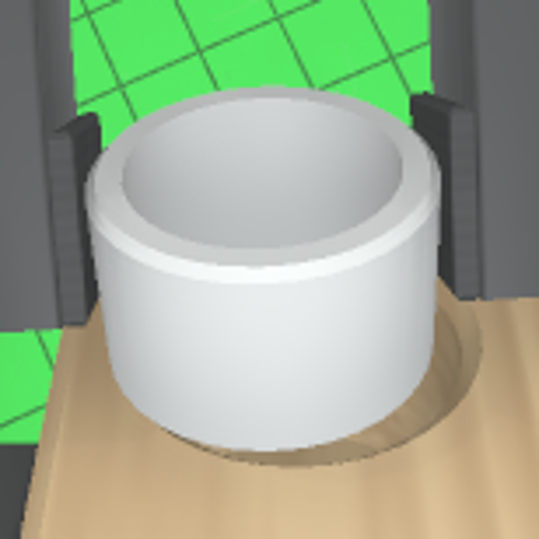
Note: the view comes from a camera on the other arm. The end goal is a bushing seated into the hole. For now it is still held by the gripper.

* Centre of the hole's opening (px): [299, 335]
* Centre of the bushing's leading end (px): [270, 336]
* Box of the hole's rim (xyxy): [135, 240, 462, 451]
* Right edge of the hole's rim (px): [461, 329]
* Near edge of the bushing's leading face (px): [273, 450]
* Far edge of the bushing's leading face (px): [268, 241]
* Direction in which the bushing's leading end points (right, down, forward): [0.02, 0.79, 0.61]
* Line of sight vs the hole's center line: 50°
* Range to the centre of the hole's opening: 10.7 cm
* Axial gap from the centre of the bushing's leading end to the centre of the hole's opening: 0.2 mm
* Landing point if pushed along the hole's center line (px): [270, 338]

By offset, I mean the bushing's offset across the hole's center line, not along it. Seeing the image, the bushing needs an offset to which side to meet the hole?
The right
